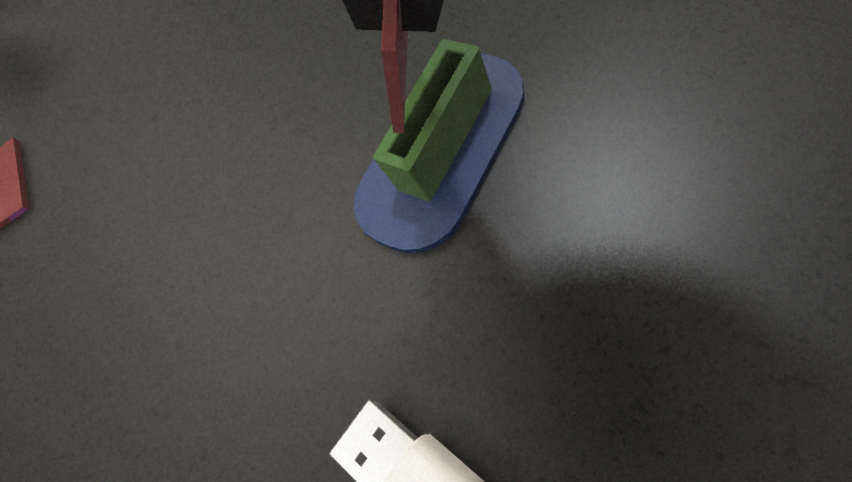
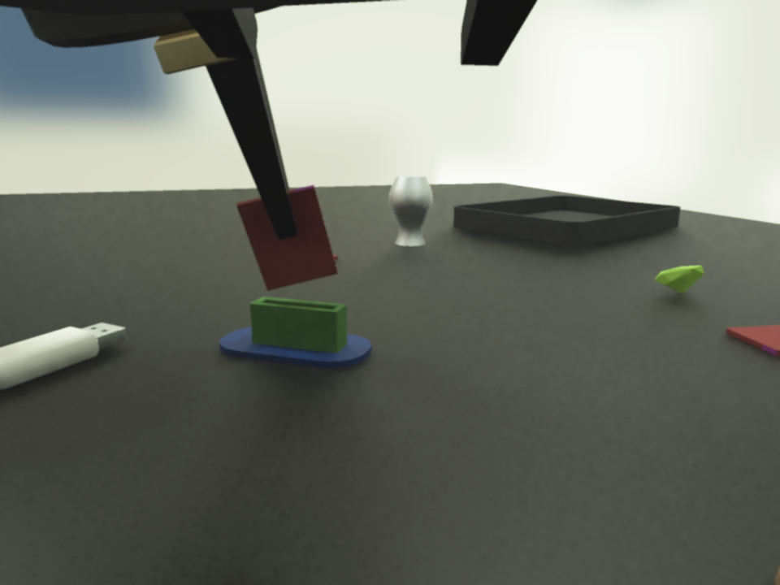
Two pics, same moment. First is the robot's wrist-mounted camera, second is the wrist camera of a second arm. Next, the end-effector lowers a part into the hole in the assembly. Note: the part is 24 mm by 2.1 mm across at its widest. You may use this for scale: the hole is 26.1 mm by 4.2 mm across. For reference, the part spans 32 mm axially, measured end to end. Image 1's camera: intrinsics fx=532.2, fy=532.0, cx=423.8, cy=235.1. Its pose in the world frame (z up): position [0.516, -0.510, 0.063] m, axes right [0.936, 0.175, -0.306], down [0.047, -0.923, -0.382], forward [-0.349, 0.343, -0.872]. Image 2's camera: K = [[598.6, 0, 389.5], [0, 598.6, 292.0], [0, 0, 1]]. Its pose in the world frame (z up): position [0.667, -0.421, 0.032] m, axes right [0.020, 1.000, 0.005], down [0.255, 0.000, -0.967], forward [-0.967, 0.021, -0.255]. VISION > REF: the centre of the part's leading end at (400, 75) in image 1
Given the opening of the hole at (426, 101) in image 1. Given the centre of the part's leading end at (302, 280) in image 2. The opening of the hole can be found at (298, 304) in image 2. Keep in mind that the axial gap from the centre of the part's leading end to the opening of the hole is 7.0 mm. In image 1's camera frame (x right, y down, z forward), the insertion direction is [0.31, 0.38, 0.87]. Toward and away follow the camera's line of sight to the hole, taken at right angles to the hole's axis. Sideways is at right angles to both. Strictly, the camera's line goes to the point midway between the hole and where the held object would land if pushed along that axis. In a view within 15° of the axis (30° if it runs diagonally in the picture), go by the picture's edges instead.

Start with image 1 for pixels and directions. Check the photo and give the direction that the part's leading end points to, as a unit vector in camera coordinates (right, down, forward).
[-0.01, 0.16, 0.99]
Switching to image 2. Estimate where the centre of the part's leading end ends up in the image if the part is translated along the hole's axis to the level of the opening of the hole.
(303, 301)
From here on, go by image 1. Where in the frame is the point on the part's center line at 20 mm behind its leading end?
(396, 18)
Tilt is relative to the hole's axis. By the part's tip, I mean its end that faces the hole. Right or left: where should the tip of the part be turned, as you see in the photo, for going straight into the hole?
right
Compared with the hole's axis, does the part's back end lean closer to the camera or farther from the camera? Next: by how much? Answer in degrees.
closer, 20 degrees
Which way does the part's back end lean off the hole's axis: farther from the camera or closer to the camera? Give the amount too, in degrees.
closer, 20 degrees
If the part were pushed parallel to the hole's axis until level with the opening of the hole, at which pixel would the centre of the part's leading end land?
(412, 97)
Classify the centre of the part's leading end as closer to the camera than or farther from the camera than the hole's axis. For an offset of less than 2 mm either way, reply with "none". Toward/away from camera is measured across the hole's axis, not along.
farther
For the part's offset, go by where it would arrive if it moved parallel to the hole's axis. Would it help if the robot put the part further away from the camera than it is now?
No
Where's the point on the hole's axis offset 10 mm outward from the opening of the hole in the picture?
(410, 70)
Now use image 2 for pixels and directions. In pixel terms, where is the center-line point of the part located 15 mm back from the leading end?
(290, 242)
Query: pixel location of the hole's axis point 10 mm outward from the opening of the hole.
(297, 274)
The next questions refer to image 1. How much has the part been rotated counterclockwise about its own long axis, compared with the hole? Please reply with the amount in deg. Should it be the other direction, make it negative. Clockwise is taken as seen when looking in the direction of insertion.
26
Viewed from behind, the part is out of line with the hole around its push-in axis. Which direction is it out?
Counterclockwise
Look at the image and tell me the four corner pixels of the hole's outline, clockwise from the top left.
(446, 50), (463, 53), (404, 157), (387, 151)
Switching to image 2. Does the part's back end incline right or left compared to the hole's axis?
left
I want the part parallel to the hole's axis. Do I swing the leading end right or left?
left
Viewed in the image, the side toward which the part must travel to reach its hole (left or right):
Left
